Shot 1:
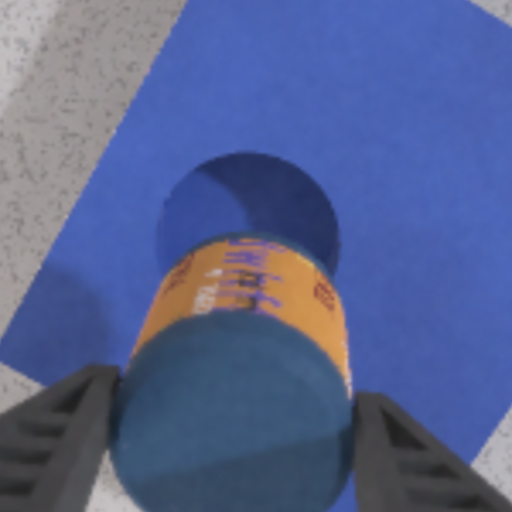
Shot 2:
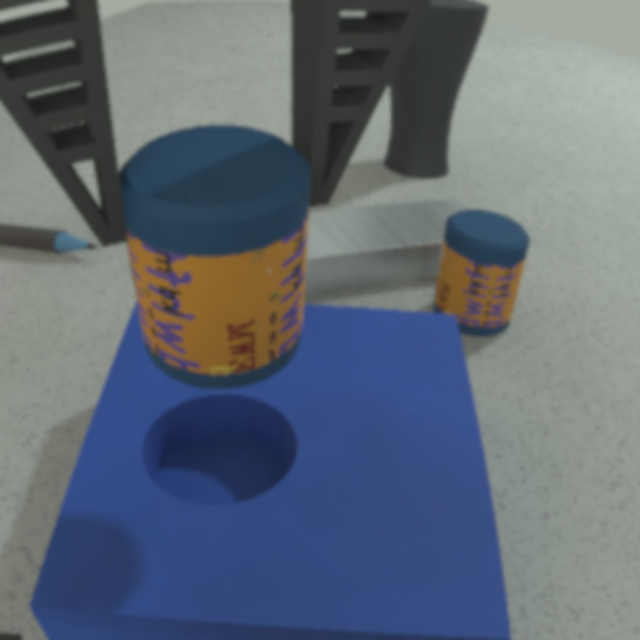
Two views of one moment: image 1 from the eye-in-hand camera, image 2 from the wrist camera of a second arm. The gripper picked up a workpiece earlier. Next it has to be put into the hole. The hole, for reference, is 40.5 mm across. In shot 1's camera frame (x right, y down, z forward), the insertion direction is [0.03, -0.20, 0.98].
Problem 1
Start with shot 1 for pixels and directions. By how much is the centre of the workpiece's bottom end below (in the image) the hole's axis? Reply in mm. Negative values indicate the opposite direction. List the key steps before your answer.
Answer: Leading end at (249, 315), hole at (247, 244)
Gap along the axis ≈ 37.1 mm
Pushed straight in, it lands at (253, 267)
Its miss has a component of 23.2 px toward the bottom of the picture
Scale that way ≈ 4.47 px/mm
Offset = 23.2 / 4.47 = 5.2 mm
=> +5.2
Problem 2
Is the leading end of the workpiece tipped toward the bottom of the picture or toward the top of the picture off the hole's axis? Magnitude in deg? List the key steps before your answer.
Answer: Leading end at (249, 315)
30 mm back along its center line: (236, 400)
If it were straight, that would be at (244, 374)
The difference has a component of 26.8 px toward the bottom of the picture
At about 6.48 px/mm, that's 26.8 / 6.48 = 4.1 mm
Its rear end leans asin(4.1 / 30) = 8° that way, so its leading end points toward the top of the picture
=> Up, 8°
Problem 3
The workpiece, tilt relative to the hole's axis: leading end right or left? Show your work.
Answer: Leading end at (249, 315)
30 mm back along its center line: (236, 400)
If it were straight, that would be at (244, 374)
The difference has a component of 8.3 px left
At about 6.84 px/mm, that's 8.3 / 6.84 = 1.2 mm
Its rear end leans asin(1.2 / 30) = 2° that way, so its leading end points right
=> Right
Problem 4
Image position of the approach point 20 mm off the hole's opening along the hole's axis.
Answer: (244, 265)
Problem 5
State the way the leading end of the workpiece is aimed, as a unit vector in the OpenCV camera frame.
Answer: [0.07, -0.33, 0.94]
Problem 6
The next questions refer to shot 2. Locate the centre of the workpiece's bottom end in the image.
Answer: (222, 338)
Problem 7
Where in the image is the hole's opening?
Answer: (219, 445)
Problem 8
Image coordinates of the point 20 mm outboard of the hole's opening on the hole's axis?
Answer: (213, 386)
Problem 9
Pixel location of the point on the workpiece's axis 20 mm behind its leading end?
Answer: (218, 266)
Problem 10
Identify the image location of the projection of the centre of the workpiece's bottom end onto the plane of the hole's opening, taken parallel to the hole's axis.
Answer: (231, 456)
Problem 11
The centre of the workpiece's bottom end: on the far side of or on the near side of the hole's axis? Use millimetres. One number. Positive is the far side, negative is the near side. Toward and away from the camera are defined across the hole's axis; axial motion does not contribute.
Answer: -4.4
